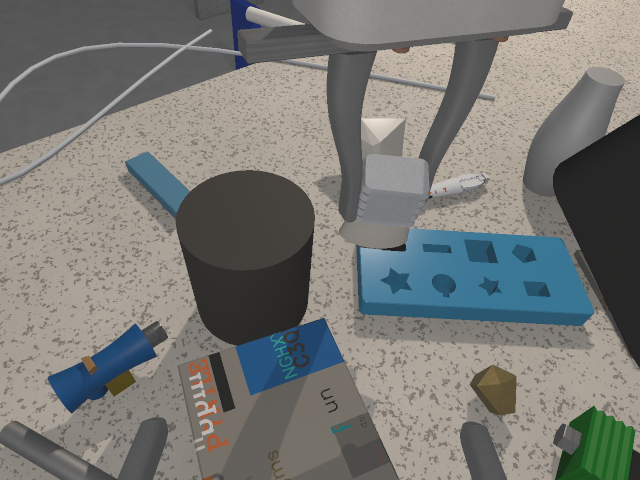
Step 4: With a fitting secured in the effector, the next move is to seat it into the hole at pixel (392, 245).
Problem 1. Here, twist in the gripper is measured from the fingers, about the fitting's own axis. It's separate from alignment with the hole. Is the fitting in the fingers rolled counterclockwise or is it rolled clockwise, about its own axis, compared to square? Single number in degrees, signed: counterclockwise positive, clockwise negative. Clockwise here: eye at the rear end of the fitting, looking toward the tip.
-24
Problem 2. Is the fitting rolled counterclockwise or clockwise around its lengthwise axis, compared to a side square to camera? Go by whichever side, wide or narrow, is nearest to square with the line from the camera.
Counterclockwise
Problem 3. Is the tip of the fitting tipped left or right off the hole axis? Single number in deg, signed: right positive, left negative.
-4
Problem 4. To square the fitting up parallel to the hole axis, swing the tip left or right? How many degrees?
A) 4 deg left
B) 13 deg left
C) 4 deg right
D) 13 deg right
C
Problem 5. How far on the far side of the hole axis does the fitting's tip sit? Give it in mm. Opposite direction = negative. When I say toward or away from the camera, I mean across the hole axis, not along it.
-27.9
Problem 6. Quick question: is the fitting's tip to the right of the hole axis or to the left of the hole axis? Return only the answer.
Left
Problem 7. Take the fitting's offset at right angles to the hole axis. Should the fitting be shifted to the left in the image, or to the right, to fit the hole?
It should be shifted to the right.
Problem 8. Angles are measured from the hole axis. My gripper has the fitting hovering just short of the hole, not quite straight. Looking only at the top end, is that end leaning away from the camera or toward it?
Toward the camera.
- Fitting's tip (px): (369, 243)
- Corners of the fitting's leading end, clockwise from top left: (357, 237), (382, 239), (382, 249), (357, 247)
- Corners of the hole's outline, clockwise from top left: (379, 240), (405, 241), (406, 251), (380, 250)
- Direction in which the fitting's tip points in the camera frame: [-0.07, 0.45, 0.89]
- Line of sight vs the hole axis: 42 deg
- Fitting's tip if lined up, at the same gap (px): (403, 212)
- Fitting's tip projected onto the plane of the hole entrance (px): (362, 276)
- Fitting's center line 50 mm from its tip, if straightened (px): (388, 166)
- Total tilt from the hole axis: 14 deg
